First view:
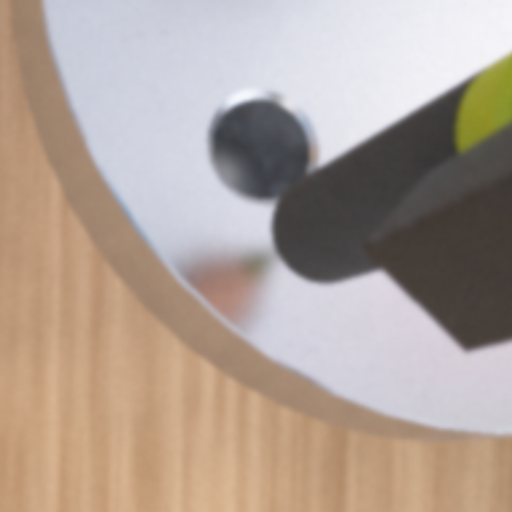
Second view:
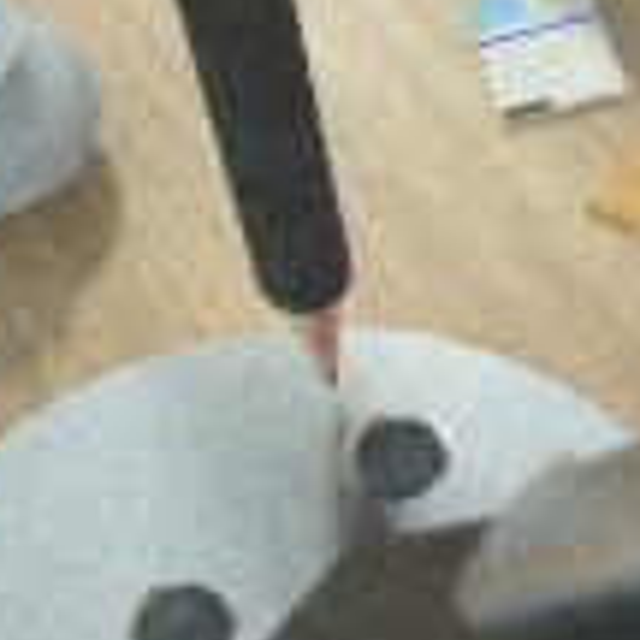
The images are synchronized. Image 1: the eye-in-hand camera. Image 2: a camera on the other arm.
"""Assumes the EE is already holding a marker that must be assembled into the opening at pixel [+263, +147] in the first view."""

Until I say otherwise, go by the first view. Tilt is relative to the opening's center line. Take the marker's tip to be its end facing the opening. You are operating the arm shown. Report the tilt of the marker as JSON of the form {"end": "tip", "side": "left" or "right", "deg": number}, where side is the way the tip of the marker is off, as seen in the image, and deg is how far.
{"end": "tip", "side": "right", "deg": 3.6}
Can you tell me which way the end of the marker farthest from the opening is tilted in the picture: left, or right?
Left
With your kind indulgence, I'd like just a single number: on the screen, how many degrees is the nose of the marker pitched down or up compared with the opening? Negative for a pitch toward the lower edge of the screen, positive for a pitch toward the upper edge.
+4.6°
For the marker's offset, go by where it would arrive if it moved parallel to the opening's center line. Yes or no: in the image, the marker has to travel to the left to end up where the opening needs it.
Yes
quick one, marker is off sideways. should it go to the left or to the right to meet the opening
to the left
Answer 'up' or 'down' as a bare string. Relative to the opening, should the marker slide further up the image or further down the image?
up
